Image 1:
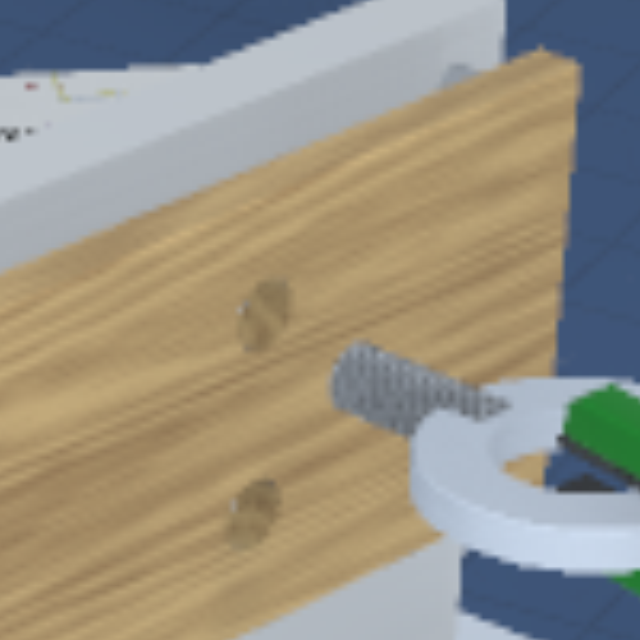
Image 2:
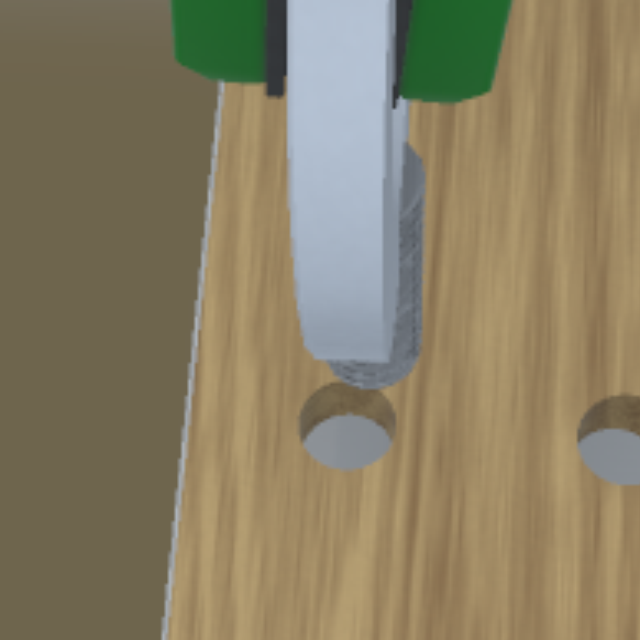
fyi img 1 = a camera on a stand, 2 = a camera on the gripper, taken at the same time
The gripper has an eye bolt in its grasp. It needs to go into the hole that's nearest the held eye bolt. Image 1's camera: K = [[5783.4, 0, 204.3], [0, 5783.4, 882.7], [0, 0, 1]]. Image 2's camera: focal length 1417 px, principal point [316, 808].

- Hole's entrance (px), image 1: [264, 315]
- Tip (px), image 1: [351, 375]
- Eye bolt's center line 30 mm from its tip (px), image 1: [567, 465]
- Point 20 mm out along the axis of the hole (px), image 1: [401, 380]
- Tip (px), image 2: [372, 347]
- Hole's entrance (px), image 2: [347, 424]
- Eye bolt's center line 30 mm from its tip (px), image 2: [362, 62]
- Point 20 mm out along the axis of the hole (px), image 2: [345, 293]
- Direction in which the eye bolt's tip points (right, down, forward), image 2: [0.06, 0.25, 0.97]
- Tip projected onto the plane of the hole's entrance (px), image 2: [370, 427]
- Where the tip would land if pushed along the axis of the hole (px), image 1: [262, 333]
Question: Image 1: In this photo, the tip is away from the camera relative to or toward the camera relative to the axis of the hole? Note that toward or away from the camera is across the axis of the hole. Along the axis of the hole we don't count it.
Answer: Away
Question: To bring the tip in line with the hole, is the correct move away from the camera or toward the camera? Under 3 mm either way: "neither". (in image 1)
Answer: neither
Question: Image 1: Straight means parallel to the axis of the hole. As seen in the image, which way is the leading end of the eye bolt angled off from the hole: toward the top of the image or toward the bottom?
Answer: bottom
